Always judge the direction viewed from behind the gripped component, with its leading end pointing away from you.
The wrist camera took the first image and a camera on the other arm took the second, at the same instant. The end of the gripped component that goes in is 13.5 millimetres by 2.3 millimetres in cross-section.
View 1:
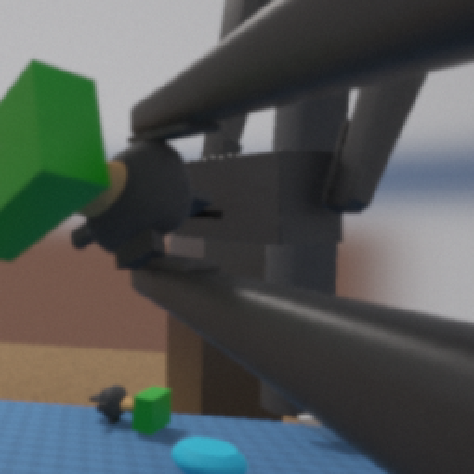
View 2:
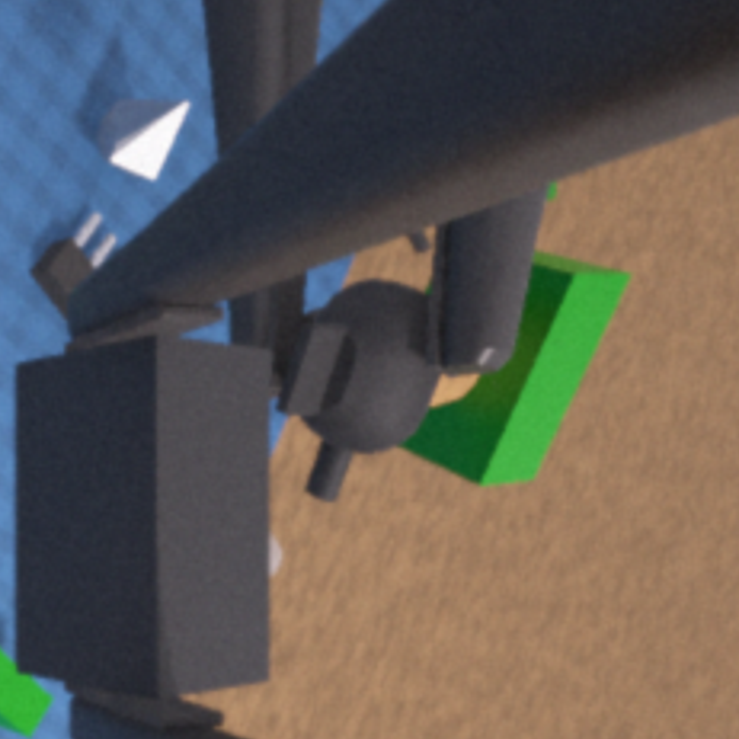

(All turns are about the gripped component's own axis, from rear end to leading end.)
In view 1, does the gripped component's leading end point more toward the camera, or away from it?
away
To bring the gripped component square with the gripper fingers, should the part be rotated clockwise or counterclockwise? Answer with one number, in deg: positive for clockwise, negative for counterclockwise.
26
